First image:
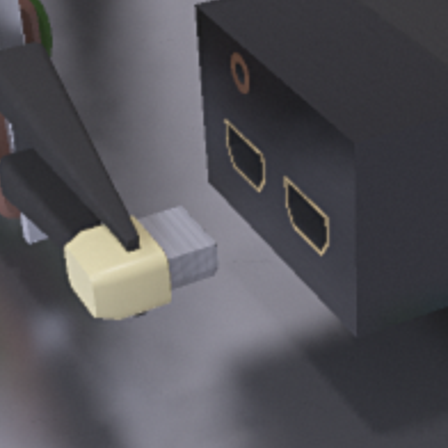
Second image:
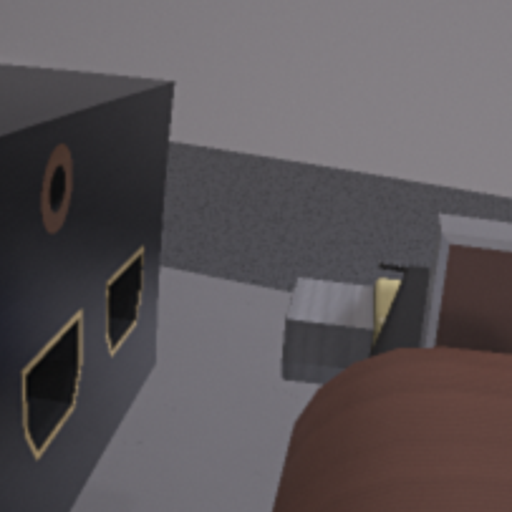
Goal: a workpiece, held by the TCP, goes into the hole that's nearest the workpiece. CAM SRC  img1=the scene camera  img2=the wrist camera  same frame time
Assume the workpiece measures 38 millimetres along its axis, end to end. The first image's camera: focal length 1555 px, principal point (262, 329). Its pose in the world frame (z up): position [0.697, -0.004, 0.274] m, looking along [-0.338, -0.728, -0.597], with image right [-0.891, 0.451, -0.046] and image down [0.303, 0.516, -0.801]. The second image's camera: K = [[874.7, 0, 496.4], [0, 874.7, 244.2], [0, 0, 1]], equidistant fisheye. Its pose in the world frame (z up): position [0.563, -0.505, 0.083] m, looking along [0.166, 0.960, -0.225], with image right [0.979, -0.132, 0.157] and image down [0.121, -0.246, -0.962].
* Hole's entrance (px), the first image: (306, 218)
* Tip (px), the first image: (200, 243)
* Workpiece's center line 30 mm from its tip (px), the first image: (105, 273)
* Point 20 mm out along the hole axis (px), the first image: (245, 238)
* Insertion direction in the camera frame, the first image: [0.89, -0.30, 0.34]
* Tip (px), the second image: (288, 329)
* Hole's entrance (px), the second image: (125, 301)
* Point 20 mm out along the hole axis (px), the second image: (225, 315)
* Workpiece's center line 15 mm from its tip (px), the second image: (368, 339)
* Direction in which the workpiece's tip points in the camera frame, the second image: [-0.98, -0.13, -0.17]
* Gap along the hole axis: 32.5 mm
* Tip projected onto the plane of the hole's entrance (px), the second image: (119, 307)
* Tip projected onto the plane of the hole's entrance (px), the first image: (300, 211)
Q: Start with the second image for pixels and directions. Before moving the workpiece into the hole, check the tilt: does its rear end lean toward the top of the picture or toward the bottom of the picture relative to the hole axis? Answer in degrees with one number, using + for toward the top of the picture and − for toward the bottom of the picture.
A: -0.3
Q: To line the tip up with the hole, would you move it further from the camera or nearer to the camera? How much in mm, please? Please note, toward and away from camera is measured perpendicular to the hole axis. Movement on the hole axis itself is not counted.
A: Further, 3.9 mm
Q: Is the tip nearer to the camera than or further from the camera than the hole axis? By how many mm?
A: Nearer, 3.9 mm
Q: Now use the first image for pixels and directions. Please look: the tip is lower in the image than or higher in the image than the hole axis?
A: Higher
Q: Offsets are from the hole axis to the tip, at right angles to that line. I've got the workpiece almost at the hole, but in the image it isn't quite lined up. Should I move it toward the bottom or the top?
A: bottom
